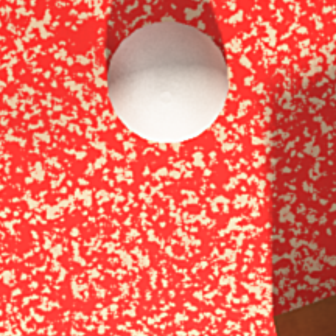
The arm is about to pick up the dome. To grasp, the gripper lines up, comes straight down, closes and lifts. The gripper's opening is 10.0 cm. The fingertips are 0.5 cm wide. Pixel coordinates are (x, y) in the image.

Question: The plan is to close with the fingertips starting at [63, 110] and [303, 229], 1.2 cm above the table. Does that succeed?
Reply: No
